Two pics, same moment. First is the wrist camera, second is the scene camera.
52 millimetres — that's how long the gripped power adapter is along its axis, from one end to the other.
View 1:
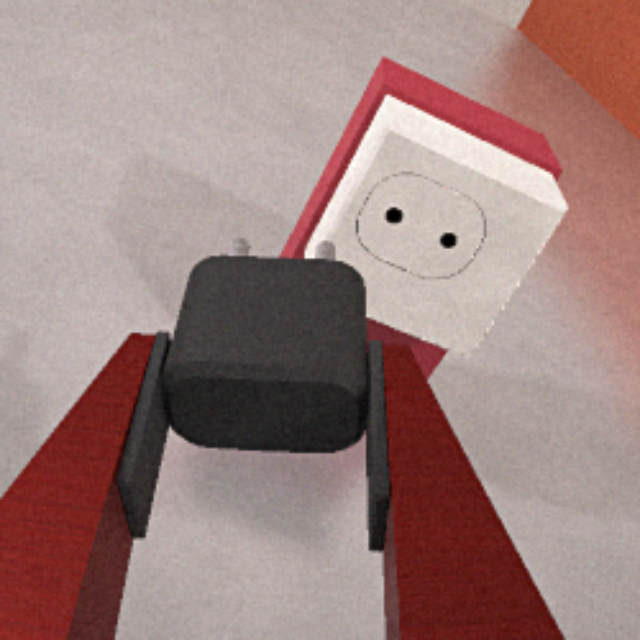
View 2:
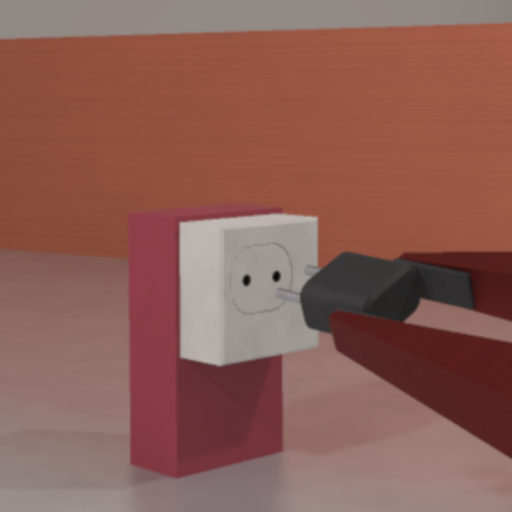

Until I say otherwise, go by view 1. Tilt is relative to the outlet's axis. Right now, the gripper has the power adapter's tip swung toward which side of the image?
Left

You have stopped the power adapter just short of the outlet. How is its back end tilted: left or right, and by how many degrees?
Right, 3°

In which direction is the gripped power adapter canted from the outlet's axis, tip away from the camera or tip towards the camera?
Towards

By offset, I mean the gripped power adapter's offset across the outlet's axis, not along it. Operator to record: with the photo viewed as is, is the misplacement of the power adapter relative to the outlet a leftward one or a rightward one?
Leftward

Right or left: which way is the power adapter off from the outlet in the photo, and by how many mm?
Left, 35.5 mm

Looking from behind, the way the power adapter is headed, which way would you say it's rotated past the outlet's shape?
Counterclockwise.

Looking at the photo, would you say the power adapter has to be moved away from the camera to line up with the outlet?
Yes

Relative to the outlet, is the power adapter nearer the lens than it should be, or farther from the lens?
Nearer
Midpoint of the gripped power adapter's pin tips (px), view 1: [283, 246]
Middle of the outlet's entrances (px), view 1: [421, 228]
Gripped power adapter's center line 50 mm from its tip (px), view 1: [264, 409]
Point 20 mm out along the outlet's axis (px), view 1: [424, 259]
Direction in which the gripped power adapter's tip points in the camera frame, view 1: [-0.01, -0.45, 0.89]
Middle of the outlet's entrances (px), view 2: [261, 278]
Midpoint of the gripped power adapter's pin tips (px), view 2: [292, 281]
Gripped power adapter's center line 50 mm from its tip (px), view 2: [391, 304]
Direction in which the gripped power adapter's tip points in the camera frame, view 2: [-0.75, -0.13, 0.64]
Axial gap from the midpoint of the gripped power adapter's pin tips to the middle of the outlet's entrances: 63.5 mm
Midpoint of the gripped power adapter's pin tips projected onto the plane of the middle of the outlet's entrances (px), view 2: [191, 267]
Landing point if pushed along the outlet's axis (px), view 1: [307, 145]

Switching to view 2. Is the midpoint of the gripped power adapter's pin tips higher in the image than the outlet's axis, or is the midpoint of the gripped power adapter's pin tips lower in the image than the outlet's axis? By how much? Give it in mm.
Higher, 0.6 mm

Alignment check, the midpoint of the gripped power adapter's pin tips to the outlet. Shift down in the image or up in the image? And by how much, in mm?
Down, 0.6 mm

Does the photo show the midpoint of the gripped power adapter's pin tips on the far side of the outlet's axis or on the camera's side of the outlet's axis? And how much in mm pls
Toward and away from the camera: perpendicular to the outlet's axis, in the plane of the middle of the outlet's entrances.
Camera's side, 43.7 mm
